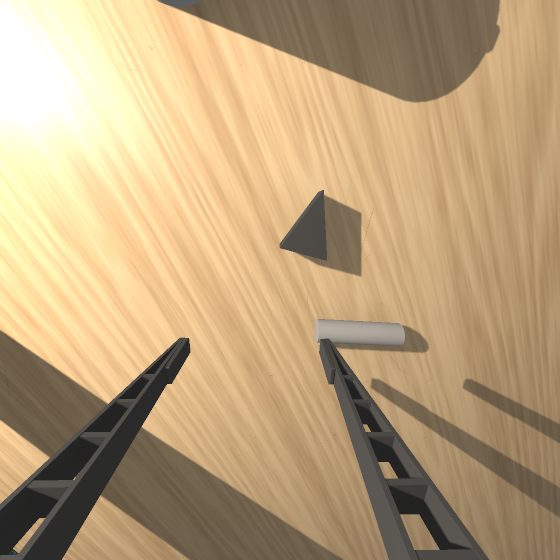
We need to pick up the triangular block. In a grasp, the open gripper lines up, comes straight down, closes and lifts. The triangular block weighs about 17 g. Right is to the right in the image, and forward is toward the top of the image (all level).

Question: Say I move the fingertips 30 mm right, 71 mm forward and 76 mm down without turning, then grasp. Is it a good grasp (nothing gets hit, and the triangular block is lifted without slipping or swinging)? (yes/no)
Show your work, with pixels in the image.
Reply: Open fingertips: [254, 205] and [345, 207]
Their height above the table: 9 mm
Way in: clear.
The fingers overlap it by 12 mm from their tips.
Width at the pads: 11 mm
Once gripped, the pads press on it about 20° from head-on.
Weight: about 17 g
Center of mass: [308, 232], 20 mm horizontally from the middle of where it's gripped
The pads can hold that.
Answer: yes

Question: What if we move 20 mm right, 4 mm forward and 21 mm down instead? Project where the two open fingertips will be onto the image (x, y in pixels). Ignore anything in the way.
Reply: [233, 318] and [345, 319]

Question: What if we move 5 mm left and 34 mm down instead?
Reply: [199, 316] and [302, 317]

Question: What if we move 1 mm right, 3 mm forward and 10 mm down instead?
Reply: [197, 330] and [318, 331]

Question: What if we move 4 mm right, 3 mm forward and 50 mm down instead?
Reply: [219, 303] and [313, 304]

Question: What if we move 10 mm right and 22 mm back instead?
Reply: [212, 378] and [335, 378]

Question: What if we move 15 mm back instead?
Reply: [193, 369] and [318, 369]

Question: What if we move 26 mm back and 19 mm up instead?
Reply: [182, 413] and [323, 413]

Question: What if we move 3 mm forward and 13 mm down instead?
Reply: [197, 327] and [315, 328]
